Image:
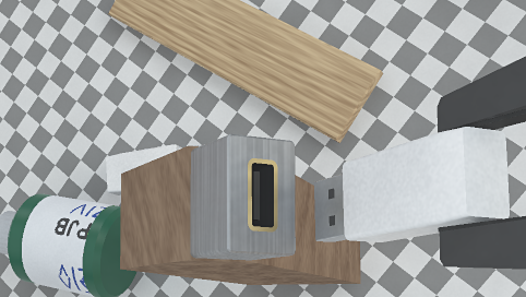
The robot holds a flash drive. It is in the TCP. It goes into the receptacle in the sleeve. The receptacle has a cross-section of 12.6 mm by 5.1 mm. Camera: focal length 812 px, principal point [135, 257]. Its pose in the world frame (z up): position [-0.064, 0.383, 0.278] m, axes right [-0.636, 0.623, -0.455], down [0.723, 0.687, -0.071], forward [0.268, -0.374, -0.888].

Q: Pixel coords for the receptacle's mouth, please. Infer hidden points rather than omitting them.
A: [262, 195]
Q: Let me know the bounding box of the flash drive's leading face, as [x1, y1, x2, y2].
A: [313, 182, 333, 242]
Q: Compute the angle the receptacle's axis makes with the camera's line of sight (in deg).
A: 33.4°
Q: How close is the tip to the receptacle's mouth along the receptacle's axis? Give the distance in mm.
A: 1.7 mm
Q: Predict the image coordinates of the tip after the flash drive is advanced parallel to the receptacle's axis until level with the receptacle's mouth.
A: [318, 213]
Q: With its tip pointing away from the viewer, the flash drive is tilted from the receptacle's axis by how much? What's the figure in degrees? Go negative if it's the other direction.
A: -0.6
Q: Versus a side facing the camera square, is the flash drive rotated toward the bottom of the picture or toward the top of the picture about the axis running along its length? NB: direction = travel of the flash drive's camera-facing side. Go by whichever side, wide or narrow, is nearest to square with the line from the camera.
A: up
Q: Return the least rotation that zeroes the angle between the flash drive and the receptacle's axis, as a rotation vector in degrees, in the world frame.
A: [-1, 1, -1]
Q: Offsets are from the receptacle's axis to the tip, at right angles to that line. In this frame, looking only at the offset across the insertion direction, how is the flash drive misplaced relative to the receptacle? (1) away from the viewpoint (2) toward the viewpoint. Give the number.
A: 1
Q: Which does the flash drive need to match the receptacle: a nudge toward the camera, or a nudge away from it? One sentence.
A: It needs a nudge toward the camera.
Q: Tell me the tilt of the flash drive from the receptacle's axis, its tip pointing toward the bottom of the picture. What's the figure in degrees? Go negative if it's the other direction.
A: 1.8
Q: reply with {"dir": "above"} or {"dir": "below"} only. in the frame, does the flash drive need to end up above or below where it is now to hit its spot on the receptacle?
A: {"dir": "above"}
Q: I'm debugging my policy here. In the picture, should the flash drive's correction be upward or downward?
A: Upward
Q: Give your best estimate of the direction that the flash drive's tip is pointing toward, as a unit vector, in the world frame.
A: [0.57, -0.52, -0.63]
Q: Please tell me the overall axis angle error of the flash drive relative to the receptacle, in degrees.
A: 1.9°
